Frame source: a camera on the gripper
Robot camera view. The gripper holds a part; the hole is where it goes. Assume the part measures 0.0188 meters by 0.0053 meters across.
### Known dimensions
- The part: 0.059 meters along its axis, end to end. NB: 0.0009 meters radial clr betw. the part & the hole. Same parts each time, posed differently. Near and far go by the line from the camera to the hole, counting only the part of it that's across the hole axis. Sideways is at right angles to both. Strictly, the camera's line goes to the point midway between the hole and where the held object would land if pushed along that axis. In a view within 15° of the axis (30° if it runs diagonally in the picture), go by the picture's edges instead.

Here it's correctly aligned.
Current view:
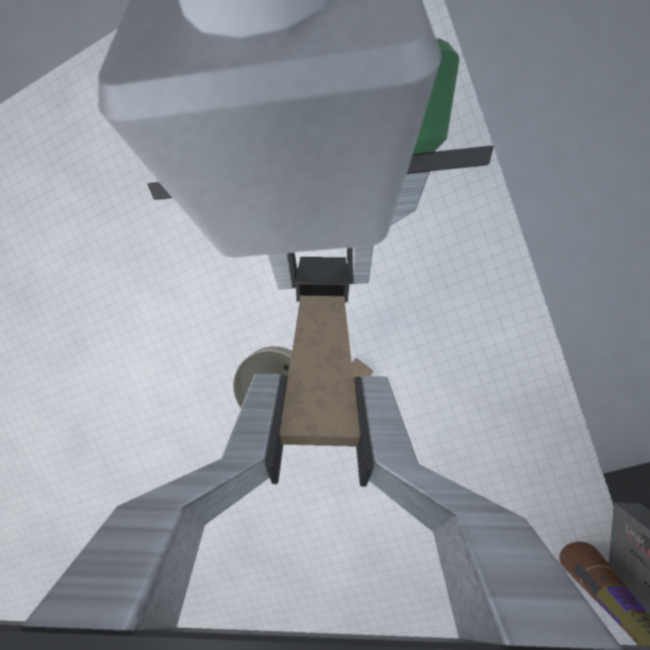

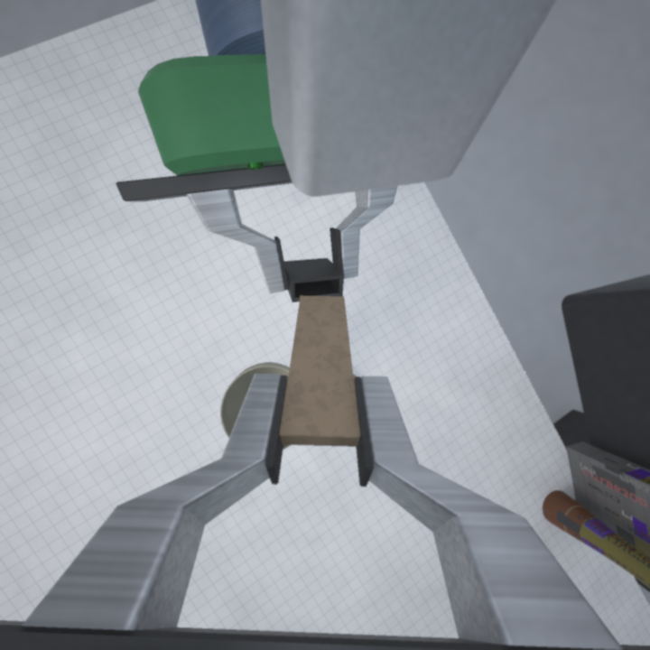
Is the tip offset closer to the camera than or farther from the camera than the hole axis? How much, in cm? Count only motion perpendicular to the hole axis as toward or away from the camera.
Farther, 0.2 cm
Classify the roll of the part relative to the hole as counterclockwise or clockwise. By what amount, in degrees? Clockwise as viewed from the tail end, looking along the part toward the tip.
Counterclockwise, 1°
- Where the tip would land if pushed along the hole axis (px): (318, 294)
